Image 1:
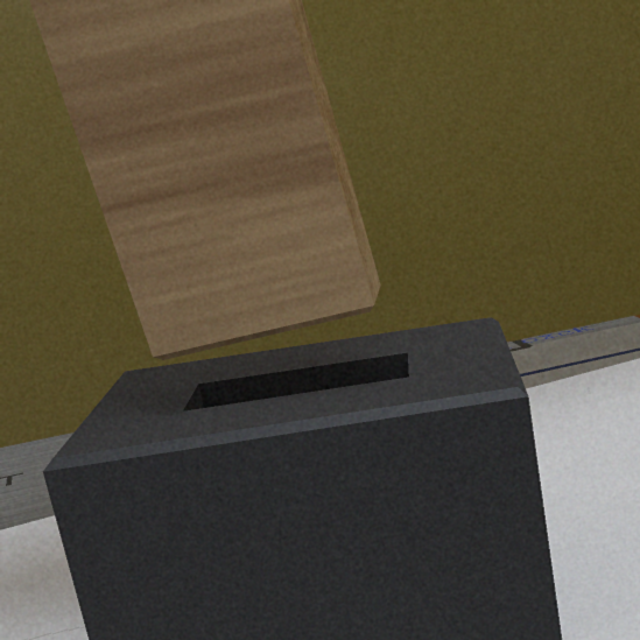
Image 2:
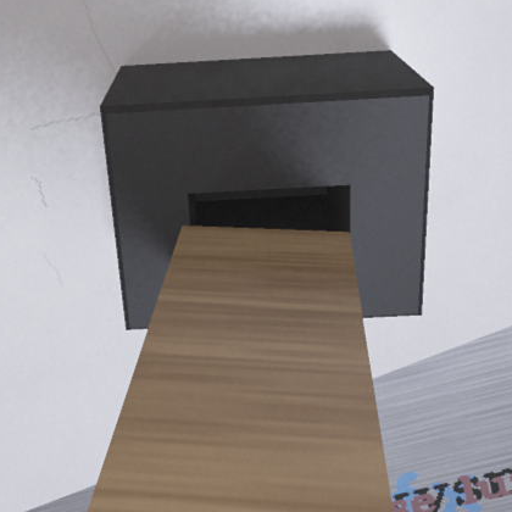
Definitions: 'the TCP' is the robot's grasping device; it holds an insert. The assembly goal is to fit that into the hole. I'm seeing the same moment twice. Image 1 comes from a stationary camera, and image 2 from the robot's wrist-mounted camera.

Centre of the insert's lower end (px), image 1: (273, 325)
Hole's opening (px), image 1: (300, 380)
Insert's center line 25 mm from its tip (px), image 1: (231, 191)
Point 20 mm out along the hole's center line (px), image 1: (280, 277)
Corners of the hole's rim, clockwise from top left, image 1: (198, 383), (407, 352), (409, 377), (182, 411)
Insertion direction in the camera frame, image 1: [0.11, 0.94, 0.32]
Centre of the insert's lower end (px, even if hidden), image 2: (264, 261)
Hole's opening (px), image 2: (270, 225)
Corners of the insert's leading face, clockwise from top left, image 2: (187, 228), (343, 234), (339, 294), (188, 287)
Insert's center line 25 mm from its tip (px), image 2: (259, 312)
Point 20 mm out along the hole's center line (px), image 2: (276, 259)
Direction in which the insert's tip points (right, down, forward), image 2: [0.10, -0.39, 0.91]
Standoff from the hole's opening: 12.0 mm
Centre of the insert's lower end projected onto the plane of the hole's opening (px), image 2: (261, 241)
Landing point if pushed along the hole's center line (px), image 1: (285, 388)
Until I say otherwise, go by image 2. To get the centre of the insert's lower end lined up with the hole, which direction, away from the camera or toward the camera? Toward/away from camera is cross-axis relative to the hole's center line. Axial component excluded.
Toward
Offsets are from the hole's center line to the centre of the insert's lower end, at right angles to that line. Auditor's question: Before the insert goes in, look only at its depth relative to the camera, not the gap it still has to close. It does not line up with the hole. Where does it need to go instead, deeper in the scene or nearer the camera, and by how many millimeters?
Nearer the camera, 4.1 mm
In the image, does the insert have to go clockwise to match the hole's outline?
No.
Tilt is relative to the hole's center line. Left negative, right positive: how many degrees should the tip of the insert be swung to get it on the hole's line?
-5.6°
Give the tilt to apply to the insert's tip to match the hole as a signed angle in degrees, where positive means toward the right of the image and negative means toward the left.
-5.6°
